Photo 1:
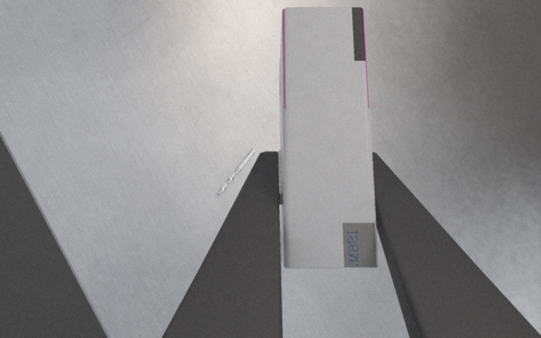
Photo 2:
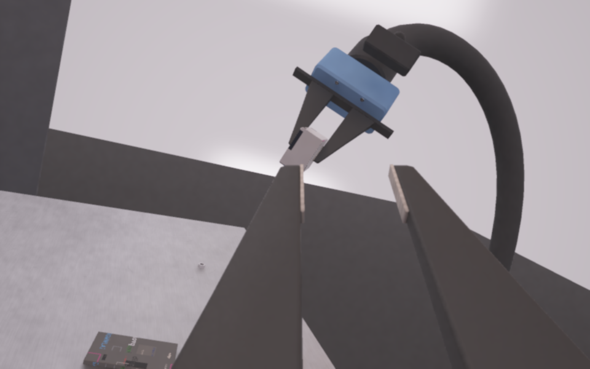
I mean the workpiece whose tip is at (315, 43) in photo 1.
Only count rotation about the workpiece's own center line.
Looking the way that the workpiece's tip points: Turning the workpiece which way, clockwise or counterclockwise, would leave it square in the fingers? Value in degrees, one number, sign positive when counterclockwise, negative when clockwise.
0
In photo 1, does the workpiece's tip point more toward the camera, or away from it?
Away
